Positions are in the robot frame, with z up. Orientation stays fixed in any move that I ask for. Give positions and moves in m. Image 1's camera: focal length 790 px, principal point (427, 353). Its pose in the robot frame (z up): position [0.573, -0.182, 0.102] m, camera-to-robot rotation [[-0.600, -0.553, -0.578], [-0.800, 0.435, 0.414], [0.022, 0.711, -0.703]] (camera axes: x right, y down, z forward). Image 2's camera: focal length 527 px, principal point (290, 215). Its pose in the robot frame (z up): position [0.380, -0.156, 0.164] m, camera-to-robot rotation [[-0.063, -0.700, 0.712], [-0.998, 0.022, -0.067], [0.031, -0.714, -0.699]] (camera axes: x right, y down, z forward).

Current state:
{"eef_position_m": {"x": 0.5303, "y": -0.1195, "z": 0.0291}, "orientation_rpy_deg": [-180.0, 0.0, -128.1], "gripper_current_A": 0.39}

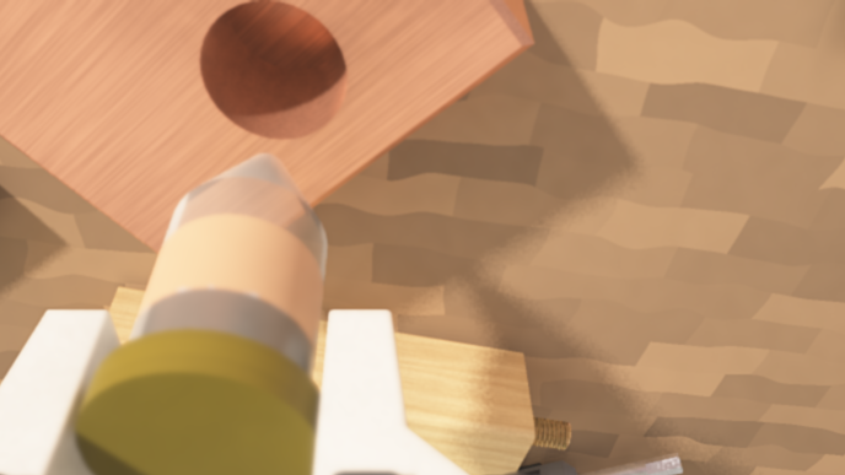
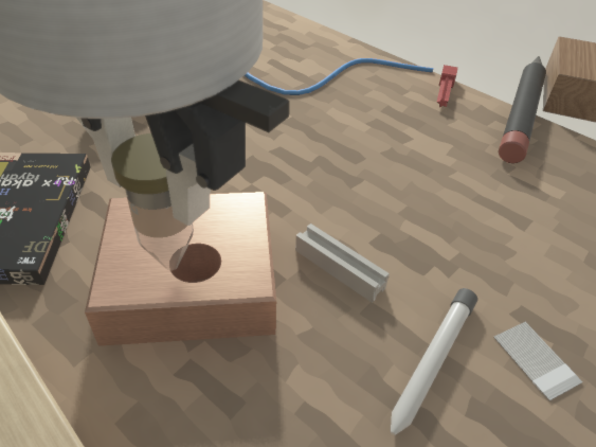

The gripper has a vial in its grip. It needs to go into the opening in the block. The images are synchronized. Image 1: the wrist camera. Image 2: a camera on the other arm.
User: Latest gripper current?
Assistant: 0.39 A

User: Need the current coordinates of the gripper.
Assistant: {"x": 0.5303, "y": -0.1195, "z": 0.0291}

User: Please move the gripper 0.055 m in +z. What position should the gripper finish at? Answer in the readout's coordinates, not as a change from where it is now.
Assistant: {"x": 0.5303, "y": -0.1195, "z": 0.0841}

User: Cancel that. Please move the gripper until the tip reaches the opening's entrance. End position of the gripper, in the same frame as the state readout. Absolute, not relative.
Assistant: {"x": 0.5390, "y": -0.1284, "z": 0.0207}
